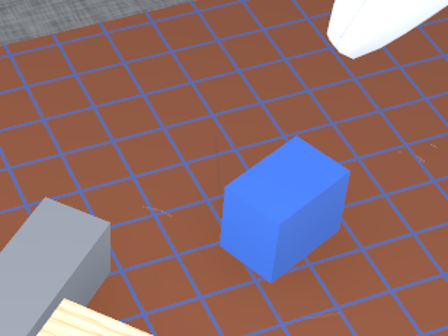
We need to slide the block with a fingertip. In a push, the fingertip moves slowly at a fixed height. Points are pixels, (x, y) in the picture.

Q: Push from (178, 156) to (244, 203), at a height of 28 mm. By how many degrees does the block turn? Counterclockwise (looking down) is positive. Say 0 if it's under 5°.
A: 40
